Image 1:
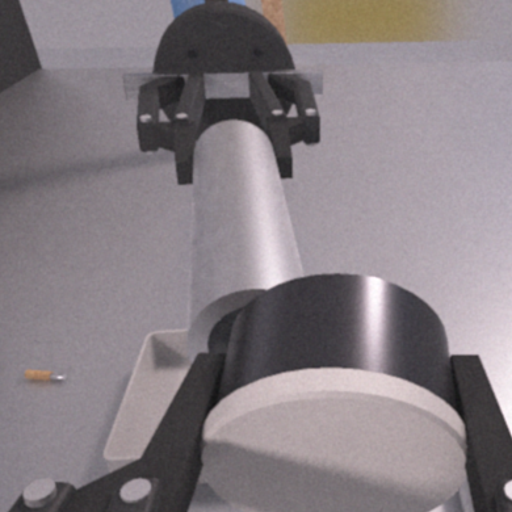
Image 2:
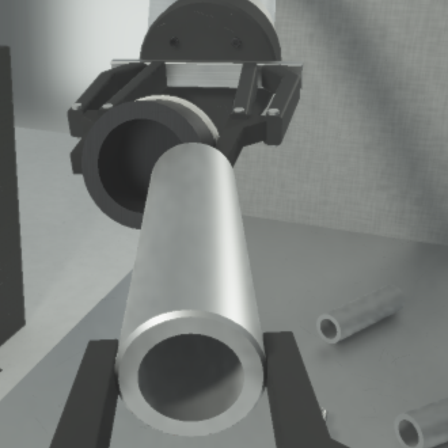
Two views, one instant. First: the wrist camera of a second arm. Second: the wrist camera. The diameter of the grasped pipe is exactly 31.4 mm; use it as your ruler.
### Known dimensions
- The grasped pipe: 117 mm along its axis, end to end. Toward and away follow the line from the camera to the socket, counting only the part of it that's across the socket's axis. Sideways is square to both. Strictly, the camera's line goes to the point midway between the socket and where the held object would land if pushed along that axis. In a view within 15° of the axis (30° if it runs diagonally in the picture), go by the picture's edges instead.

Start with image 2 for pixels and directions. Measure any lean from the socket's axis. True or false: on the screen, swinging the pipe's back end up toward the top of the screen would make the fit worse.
False
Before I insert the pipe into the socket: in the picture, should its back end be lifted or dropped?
Lifted
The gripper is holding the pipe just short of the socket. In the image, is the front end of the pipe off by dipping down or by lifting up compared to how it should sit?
up
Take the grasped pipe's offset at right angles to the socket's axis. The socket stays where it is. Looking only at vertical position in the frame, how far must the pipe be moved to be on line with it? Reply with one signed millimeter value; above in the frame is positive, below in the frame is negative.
+14 mm
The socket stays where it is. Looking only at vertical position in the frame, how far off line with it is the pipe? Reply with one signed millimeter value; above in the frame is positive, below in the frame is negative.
-14 mm
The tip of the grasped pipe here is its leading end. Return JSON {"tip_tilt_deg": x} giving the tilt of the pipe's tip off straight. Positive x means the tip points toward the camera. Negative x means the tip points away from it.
{"tip_tilt_deg": -6}
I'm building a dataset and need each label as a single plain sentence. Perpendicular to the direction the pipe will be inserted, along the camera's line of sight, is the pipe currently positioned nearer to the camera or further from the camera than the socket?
It is positioned nearer to the camera.
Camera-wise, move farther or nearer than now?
Farther
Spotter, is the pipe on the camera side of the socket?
Yes
